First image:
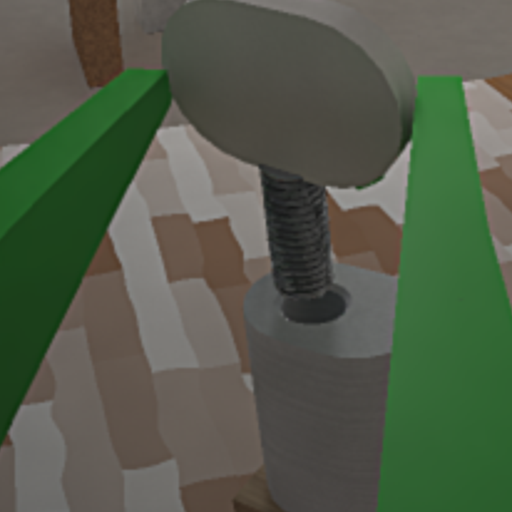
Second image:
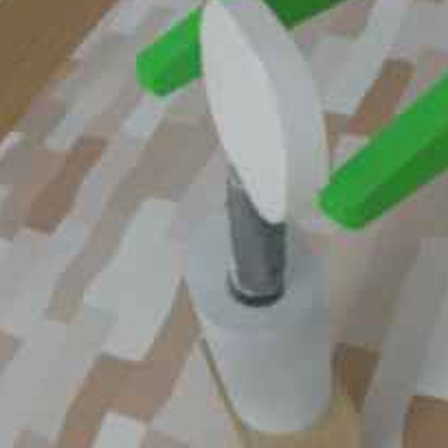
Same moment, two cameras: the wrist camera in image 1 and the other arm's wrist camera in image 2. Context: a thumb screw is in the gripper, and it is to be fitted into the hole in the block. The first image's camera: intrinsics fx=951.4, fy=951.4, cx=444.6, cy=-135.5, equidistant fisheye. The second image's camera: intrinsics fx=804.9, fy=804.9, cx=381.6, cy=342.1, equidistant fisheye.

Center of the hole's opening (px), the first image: [313, 301]
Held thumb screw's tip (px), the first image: [303, 281]
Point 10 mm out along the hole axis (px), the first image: [309, 251]
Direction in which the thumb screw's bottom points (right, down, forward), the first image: [0.00, 0.95, 0.32]
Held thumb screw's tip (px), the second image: [258, 276]
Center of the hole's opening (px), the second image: [258, 280]
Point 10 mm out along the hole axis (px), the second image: [251, 247]
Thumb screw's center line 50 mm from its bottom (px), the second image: [257, 35]
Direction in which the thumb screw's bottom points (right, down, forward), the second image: [-0.10, 0.61, 0.79]
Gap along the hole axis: 3.4 mm
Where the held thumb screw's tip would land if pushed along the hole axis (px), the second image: [260, 287]
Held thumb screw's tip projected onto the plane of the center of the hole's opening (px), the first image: [305, 298]
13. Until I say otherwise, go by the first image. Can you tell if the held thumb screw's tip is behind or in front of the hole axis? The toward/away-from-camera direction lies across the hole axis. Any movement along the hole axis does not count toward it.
Behind
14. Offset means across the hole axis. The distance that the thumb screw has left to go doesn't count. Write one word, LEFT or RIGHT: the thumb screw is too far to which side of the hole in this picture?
LEFT
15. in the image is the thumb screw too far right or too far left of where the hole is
too far left
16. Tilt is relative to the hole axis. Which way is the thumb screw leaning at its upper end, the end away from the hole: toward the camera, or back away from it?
Toward the camera
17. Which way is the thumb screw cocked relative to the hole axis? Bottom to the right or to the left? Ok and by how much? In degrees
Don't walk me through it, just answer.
Right, 1°
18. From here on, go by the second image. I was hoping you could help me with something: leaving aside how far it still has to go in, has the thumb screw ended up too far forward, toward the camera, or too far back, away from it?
forward
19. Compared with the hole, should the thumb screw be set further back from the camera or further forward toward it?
Further back
